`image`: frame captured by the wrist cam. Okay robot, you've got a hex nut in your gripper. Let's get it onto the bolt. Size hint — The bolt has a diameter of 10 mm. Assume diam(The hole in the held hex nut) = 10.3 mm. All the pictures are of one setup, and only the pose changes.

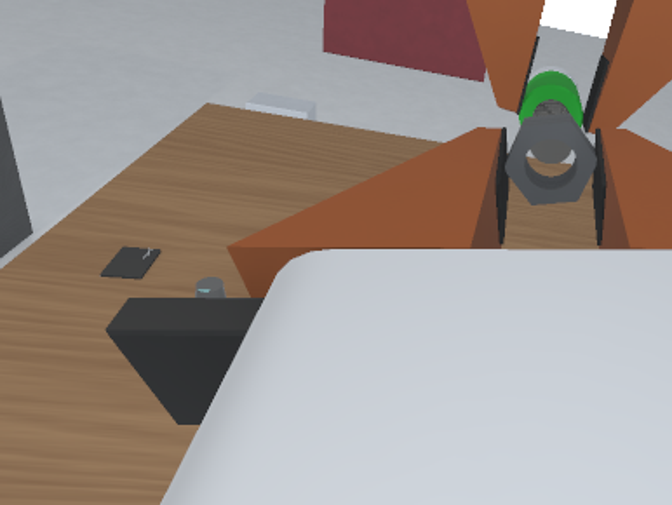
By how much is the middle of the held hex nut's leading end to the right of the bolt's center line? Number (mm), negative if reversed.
0.0

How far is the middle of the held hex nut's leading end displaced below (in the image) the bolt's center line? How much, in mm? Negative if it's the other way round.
0.0

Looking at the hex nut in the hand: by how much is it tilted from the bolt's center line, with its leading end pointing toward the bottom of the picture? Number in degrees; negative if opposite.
0.0

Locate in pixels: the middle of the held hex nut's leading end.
(550, 152)

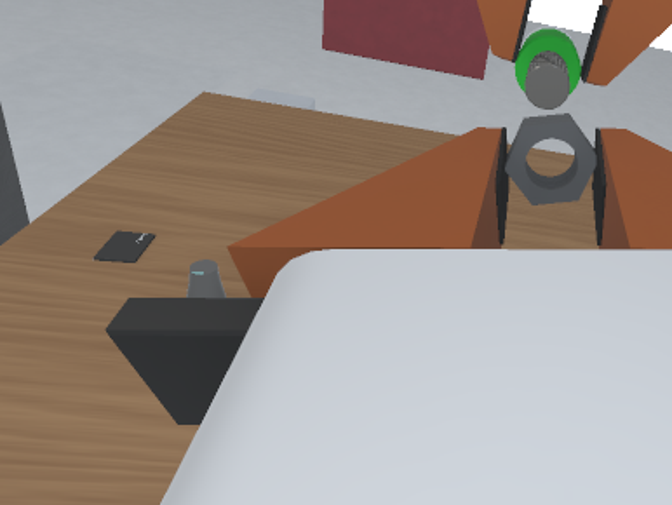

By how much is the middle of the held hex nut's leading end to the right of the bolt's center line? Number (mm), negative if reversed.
0.6

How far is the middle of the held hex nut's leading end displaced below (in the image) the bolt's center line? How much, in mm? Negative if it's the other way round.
12.5

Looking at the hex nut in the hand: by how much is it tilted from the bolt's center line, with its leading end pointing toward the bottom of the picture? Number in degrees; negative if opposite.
0.5

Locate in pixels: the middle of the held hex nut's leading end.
(550, 152)

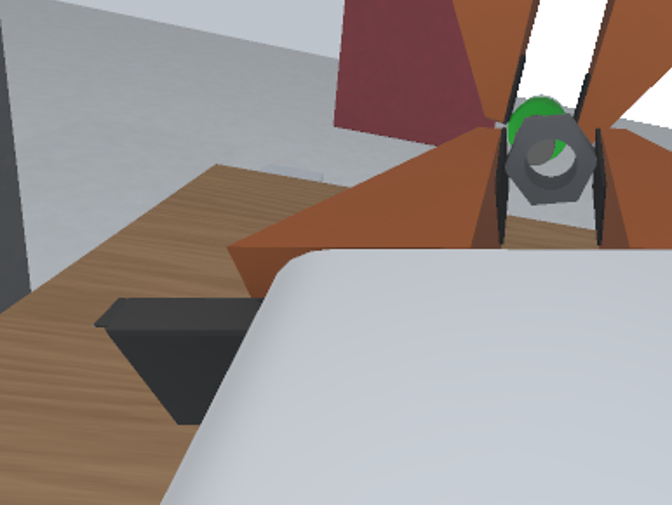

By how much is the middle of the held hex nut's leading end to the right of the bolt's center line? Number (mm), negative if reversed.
4.0

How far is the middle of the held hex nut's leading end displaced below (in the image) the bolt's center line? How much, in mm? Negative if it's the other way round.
0.0

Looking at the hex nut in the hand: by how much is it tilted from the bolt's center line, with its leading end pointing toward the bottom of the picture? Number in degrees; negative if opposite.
-7.6

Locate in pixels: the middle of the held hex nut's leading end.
(550, 152)

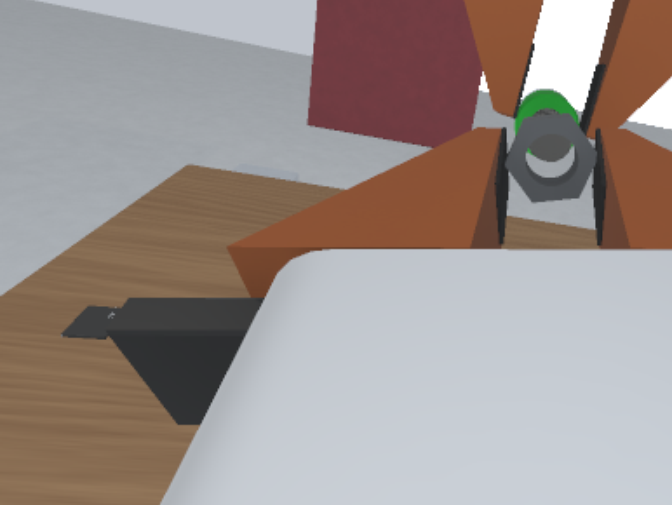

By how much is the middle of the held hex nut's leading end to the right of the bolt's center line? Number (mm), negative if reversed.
-0.1

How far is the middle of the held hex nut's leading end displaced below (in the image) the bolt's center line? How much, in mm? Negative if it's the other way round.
2.2

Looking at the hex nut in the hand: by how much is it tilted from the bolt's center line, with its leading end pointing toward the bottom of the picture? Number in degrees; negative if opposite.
-0.4

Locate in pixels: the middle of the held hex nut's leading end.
(550, 153)

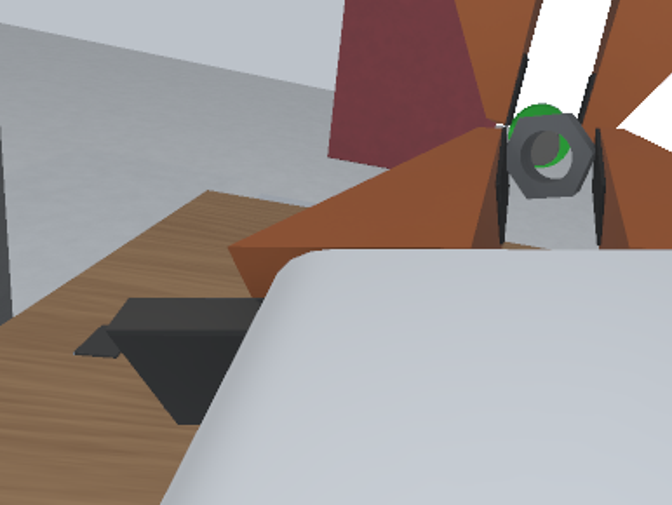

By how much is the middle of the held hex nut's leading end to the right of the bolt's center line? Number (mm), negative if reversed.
3.7

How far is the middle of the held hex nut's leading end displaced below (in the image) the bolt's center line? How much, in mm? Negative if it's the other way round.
1.6

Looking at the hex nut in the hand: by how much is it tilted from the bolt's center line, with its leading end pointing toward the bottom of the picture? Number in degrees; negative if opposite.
1.5

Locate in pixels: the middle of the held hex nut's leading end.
(554, 154)

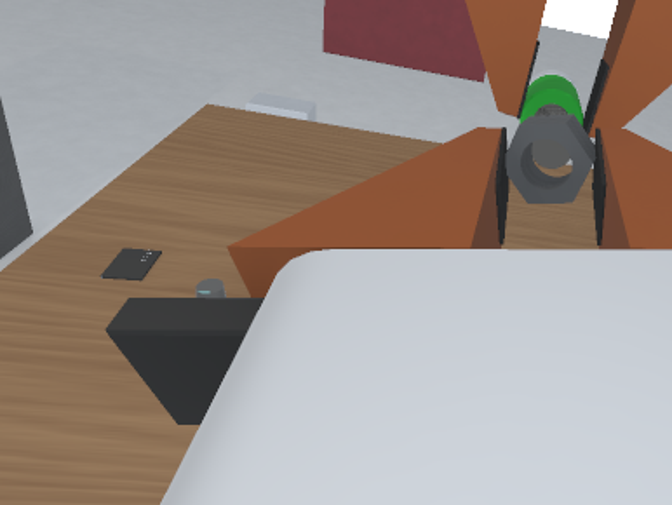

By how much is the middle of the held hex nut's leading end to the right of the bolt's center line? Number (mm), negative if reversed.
0.9

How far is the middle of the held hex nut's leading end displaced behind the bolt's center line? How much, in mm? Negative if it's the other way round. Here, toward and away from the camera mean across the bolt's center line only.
-1.1

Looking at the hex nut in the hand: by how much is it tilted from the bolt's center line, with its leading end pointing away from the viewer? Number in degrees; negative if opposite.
0.2

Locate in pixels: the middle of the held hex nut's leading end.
(555, 153)

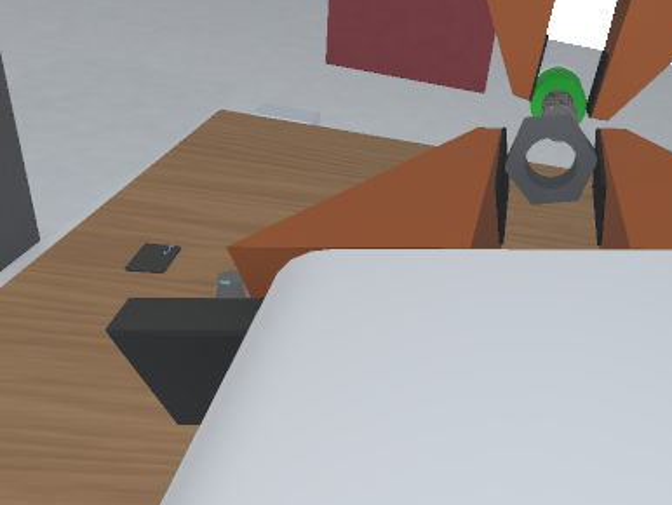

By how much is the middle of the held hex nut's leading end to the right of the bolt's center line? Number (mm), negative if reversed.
-2.2

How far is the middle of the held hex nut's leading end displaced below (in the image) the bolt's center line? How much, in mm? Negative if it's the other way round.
0.1

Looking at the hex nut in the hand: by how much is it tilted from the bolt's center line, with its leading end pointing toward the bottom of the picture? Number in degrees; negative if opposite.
0.0

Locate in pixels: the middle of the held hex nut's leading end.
(550, 153)

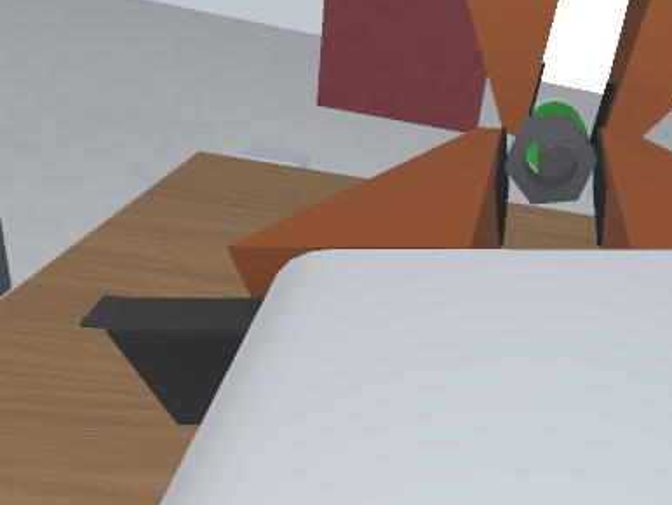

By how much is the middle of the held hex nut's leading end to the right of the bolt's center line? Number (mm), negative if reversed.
-1.9

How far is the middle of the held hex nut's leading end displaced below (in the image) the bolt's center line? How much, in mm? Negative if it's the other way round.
-3.1

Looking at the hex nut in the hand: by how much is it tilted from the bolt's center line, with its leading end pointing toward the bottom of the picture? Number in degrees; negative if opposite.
-3.2

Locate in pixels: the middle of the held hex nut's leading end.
(550, 153)
